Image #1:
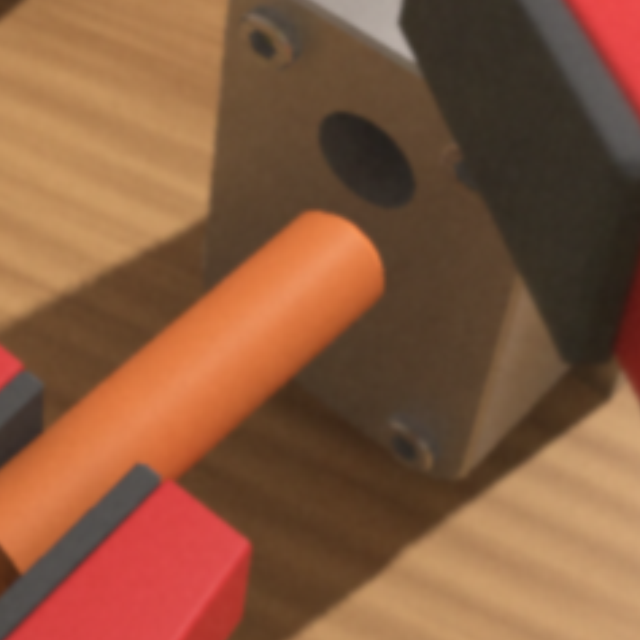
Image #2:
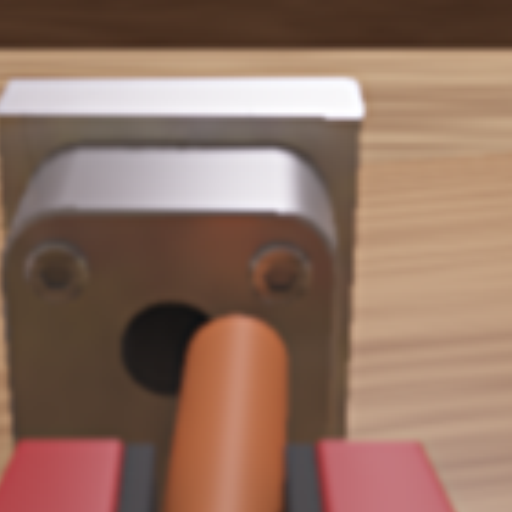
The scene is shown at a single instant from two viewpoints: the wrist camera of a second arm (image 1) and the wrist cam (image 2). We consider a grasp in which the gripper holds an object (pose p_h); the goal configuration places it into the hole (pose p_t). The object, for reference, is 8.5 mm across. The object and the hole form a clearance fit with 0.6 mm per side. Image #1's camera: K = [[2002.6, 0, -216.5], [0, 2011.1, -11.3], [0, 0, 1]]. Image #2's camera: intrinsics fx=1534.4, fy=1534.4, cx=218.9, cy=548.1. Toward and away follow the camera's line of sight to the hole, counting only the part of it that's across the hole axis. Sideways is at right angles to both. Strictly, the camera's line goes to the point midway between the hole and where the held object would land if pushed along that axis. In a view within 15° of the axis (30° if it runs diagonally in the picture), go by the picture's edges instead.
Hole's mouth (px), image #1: (365, 160)
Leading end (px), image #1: (346, 250)
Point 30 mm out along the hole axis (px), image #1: (125, 377)
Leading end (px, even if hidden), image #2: (237, 359)
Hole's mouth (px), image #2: (172, 349)
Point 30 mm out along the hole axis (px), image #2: (154, 507)
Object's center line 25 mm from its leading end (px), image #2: (224, 499)
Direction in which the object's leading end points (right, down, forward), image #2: [0.05, -0.51, 0.86]
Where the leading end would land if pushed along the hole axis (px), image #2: (238, 308)
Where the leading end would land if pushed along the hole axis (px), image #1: (435, 168)
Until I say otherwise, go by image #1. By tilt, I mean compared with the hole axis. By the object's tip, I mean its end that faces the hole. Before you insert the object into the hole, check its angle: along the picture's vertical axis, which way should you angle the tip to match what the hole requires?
Up
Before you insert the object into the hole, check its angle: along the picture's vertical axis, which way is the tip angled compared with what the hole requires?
Down
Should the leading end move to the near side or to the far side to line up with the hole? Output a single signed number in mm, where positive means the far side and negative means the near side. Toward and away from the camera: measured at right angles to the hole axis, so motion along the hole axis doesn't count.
6
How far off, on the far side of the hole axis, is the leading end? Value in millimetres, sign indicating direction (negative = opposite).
-6
